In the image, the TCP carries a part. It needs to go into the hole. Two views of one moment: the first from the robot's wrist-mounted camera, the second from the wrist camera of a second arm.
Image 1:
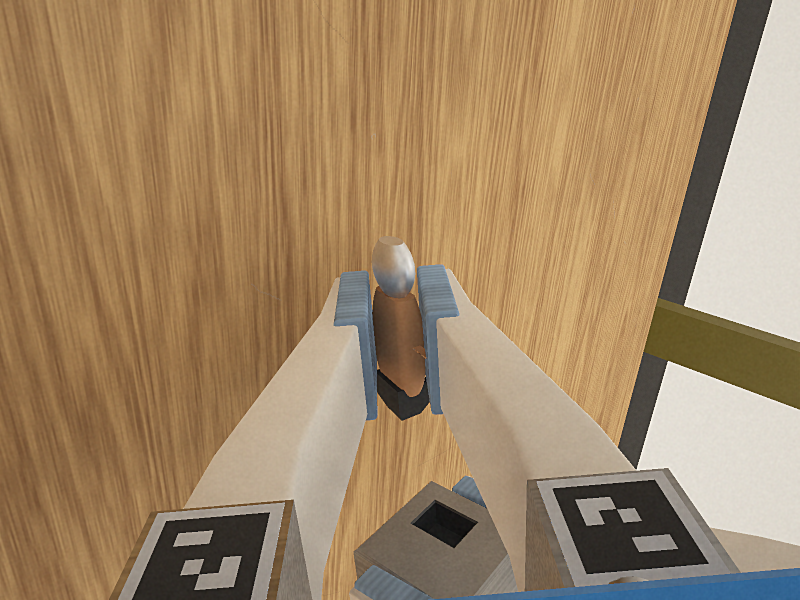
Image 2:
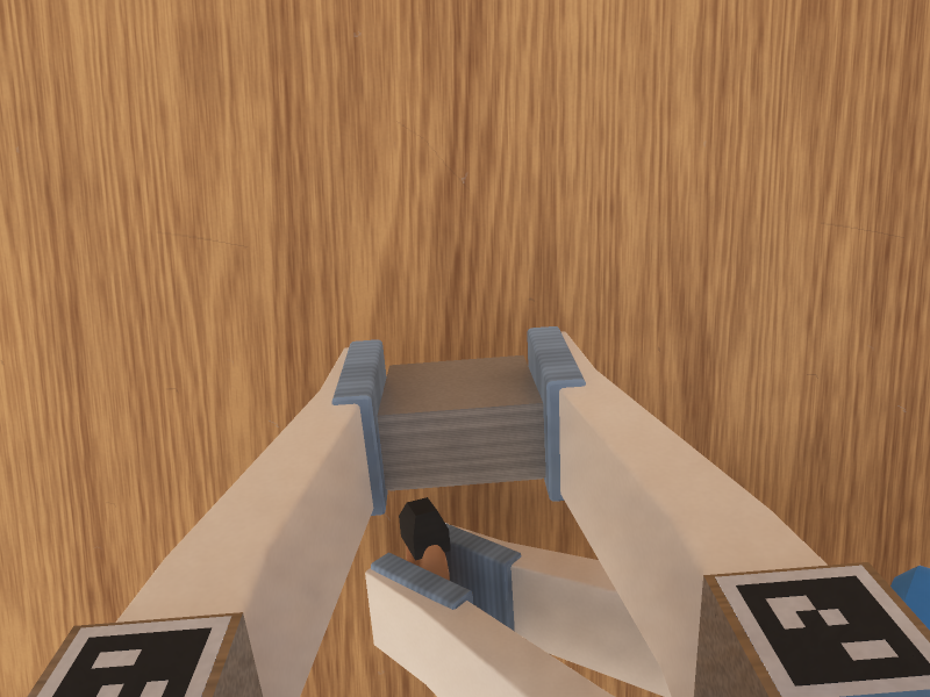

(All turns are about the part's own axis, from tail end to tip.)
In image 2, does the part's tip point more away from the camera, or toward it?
Toward

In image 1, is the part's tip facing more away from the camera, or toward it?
Away

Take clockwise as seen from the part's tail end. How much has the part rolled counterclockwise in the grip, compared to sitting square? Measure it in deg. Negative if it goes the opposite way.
28

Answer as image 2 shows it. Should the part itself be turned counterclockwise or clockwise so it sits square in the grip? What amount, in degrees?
28° counterclockwise
